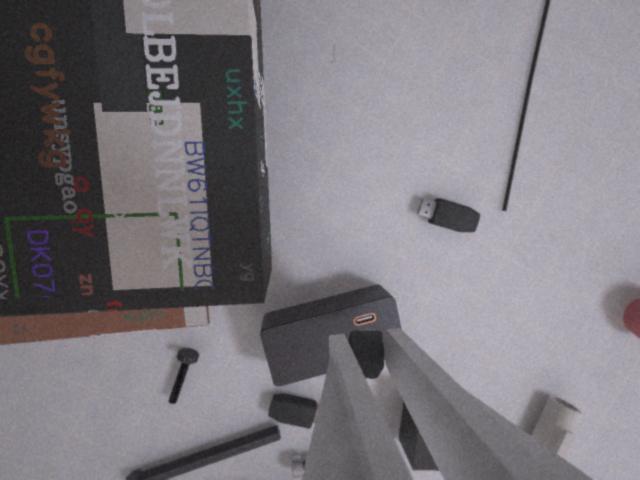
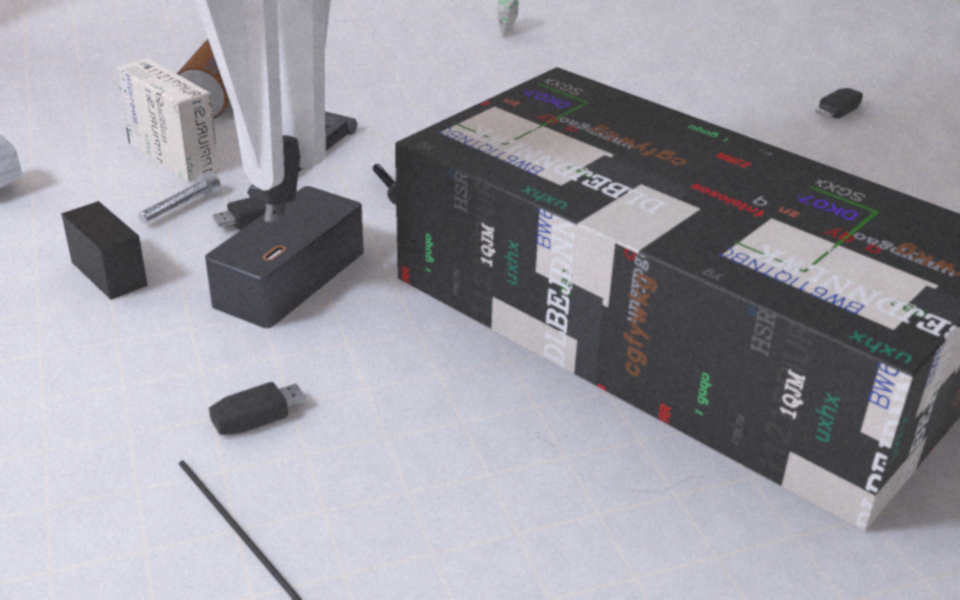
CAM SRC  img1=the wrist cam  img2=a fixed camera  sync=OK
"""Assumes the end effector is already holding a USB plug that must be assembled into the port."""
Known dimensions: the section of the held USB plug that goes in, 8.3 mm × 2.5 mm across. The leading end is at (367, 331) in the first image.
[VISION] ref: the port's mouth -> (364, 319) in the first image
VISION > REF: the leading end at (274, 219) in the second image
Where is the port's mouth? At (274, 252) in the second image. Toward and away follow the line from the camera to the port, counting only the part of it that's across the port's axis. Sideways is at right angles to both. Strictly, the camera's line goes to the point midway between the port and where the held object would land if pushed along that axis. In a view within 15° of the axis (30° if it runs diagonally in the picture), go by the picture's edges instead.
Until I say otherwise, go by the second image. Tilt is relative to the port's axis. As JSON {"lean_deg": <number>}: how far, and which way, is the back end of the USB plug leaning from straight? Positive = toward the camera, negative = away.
{"lean_deg": -11}
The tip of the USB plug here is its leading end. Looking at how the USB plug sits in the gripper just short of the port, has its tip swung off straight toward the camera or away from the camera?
Its tip has swung 11° toward the camera.
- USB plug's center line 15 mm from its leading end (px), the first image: (365, 349)
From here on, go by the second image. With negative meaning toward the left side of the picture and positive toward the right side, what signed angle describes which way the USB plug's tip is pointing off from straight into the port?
-11°
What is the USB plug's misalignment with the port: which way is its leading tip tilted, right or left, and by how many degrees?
Left, 11 degrees
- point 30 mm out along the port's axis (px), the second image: (267, 175)
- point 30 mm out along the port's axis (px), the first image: (384, 349)
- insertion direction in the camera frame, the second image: [-0.02, 0.82, 0.57]
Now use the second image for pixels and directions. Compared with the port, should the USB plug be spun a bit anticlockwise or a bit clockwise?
anticlockwise
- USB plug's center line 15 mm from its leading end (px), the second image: (279, 177)
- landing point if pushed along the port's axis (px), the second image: (277, 250)
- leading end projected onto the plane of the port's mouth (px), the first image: (360, 320)
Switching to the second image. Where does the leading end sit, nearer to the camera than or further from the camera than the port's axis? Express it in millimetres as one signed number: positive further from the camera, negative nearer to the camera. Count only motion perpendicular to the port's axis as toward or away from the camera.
1.4
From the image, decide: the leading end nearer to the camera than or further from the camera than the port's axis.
further
